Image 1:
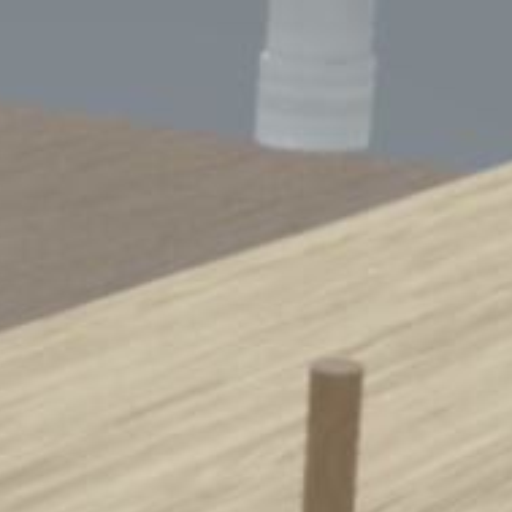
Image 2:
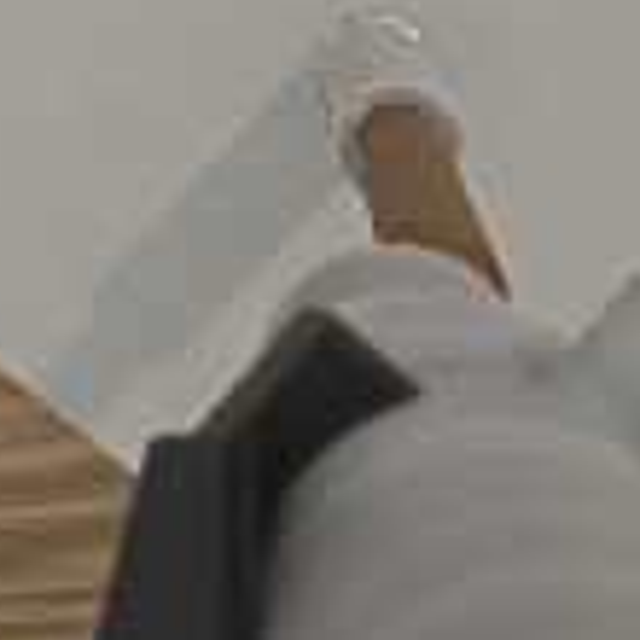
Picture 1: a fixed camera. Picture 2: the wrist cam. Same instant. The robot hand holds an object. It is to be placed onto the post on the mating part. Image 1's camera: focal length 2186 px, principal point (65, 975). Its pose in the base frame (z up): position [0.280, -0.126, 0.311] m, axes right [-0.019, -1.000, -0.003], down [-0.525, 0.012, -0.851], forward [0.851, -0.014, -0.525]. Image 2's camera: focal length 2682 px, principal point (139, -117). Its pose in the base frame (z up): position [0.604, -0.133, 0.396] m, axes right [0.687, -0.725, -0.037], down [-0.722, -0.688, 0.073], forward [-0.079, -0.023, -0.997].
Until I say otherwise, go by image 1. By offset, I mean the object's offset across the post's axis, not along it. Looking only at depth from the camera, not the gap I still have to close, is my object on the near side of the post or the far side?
It's on the near side.
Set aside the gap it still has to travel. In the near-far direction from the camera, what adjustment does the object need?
Move it farther from the camera.
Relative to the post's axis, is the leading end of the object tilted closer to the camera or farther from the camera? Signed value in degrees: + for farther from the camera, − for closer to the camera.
-2
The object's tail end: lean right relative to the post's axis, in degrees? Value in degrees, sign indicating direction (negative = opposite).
1
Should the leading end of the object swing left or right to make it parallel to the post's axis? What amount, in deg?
Right, 1°
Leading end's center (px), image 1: (311, 142)
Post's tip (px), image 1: (337, 365)
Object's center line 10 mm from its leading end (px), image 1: (317, 61)
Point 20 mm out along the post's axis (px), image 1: (346, 217)
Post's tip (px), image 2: (449, 294)
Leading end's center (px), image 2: (392, 377)
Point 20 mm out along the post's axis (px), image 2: (476, 372)
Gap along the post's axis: 30 mm
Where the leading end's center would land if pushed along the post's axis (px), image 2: (366, 259)
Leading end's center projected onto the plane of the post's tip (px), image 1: (299, 370)
